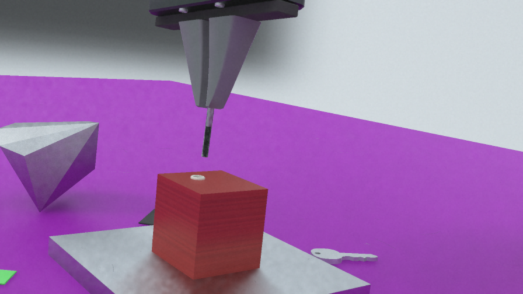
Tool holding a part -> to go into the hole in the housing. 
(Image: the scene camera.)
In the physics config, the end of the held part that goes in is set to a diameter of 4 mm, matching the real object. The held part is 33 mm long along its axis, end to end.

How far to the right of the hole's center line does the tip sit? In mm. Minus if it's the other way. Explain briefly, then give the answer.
Tip at [204, 156], hole at [197, 176]
Gap along the axis ≈ 11.3 mm
Pushed straight in, it lands at [202, 176]
Its miss has a component of 4.9 px right
Scale that way ≈ 1.79 px/mm
Offset = 4.9 / 1.79 = 2.7 mm
Final answer: 2.7
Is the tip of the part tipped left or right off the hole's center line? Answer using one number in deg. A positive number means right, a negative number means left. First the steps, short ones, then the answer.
Tip at [204, 156]
20 mm back along its center line: [209, 121]
If it were straight, that would be at [207, 121]
The difference has a component of 1.5 px right
At about 1.81 px/mm, that's 1.5 / 1.81 = 0.8 mm
Its top leans asin(0.8 / 20) = 2° that way, so its tip points left
Final answer: -2
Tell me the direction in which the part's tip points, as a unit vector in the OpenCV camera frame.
[-0.15, 0.97, 0.19]
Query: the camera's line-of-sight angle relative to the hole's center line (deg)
77
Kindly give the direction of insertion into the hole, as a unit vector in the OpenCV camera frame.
[-0.10, 0.98, 0.17]
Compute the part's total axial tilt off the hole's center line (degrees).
3
